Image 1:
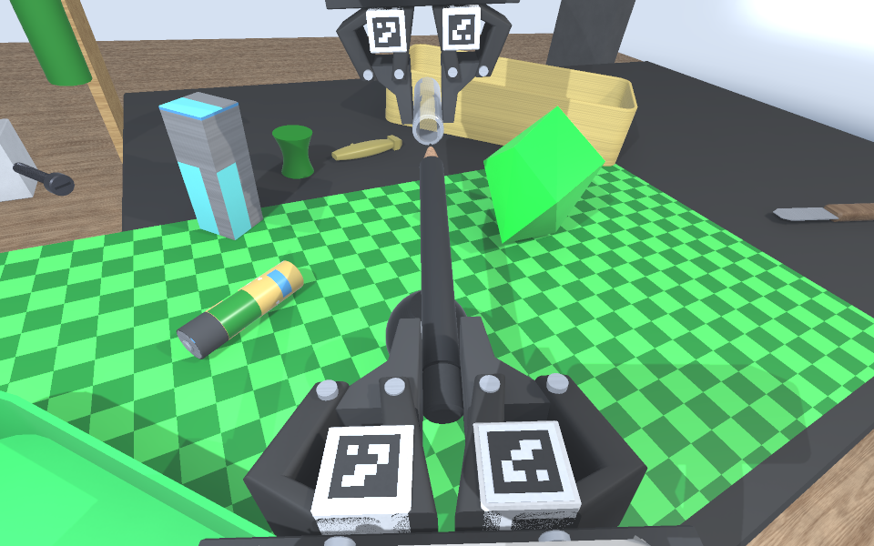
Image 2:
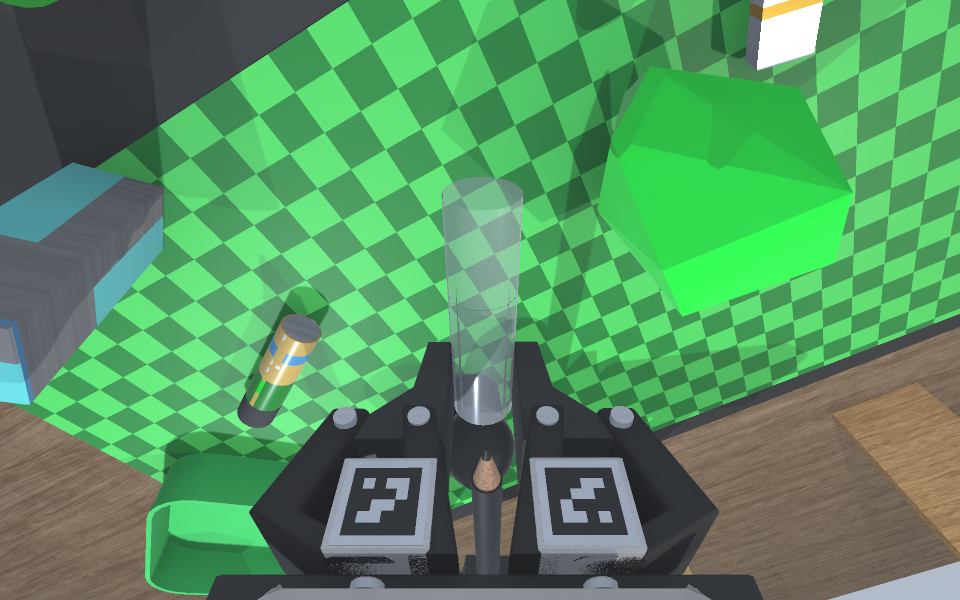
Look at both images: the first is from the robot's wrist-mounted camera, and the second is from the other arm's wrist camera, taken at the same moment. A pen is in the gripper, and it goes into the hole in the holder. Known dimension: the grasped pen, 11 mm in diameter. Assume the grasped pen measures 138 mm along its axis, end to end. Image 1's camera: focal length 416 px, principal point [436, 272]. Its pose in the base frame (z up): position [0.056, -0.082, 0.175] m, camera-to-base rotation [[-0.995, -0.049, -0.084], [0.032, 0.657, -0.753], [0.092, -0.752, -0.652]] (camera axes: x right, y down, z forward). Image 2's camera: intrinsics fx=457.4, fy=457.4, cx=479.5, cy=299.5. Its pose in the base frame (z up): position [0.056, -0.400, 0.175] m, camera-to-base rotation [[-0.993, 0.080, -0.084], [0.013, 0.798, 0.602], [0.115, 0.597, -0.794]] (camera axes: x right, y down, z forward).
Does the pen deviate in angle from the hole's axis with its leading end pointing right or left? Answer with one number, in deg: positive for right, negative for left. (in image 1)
-0.6
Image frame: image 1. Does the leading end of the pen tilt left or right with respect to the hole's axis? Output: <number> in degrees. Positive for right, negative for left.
-0.6
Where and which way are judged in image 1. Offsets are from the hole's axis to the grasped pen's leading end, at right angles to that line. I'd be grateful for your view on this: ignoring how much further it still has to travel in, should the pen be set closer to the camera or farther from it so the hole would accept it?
farther
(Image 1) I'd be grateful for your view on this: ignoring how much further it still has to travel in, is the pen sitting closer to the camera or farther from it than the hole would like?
closer
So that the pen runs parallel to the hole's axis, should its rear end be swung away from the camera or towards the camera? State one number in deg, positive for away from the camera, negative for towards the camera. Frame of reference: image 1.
-6.0
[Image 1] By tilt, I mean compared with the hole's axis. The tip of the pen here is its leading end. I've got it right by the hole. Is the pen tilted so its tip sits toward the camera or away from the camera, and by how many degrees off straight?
Tip toward the camera, 6.0°
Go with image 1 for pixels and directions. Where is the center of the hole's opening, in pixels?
[428, 130]
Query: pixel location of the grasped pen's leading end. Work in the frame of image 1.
[430, 144]
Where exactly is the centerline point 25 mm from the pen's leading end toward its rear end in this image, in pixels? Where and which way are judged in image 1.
[431, 173]
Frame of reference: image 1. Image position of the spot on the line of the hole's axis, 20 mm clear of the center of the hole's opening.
[428, 146]
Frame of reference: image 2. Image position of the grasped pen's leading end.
[486, 449]
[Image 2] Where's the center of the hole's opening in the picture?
[483, 402]
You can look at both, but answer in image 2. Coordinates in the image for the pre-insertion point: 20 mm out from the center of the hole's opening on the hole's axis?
[483, 444]
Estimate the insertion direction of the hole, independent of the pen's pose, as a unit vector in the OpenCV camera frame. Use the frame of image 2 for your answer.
[-0.01, -0.80, -0.60]
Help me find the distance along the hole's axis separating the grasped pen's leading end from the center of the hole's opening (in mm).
20.5
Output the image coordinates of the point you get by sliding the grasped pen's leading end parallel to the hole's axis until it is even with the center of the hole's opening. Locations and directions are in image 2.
[486, 406]
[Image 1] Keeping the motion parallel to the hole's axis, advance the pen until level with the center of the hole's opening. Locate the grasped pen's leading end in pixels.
[429, 128]
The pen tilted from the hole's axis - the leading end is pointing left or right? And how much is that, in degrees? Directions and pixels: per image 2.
0.5 degrees left
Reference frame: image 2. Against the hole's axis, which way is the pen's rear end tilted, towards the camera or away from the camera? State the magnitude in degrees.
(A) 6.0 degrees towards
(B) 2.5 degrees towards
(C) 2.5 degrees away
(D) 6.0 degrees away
D
